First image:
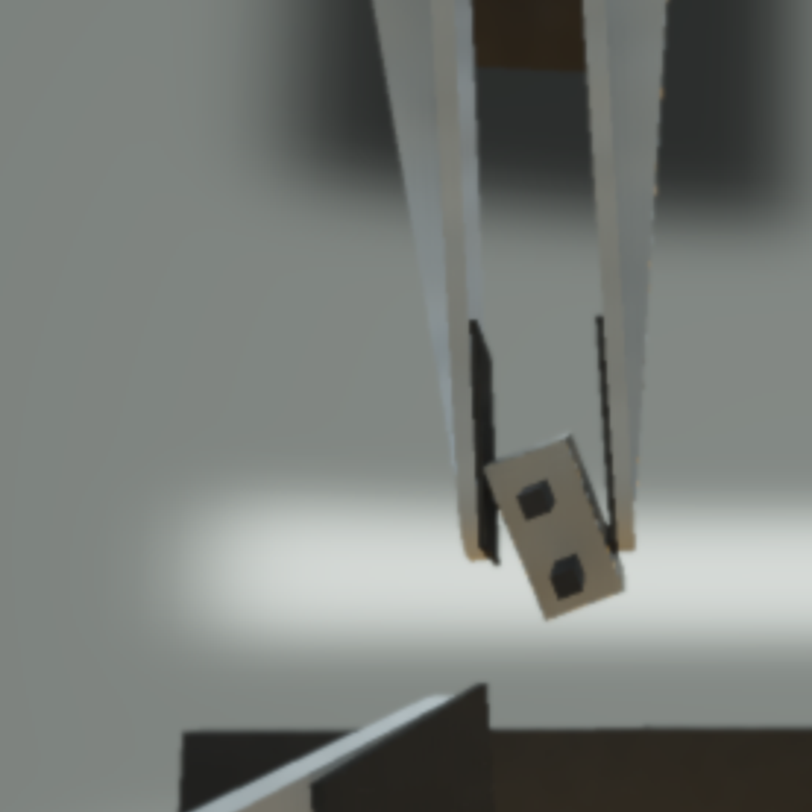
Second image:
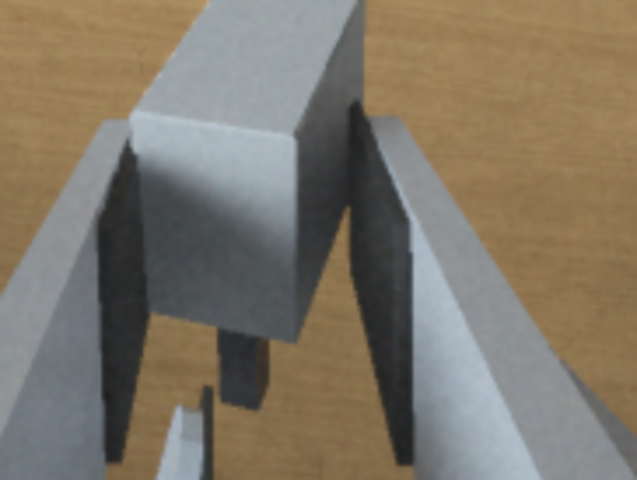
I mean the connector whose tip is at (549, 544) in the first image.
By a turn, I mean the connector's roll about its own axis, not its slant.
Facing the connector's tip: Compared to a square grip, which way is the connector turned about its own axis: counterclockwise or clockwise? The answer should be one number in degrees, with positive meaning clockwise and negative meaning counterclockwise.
-17.2
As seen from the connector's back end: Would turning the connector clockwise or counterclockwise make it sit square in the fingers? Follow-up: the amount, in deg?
Counterclockwise, 17.2 degrees
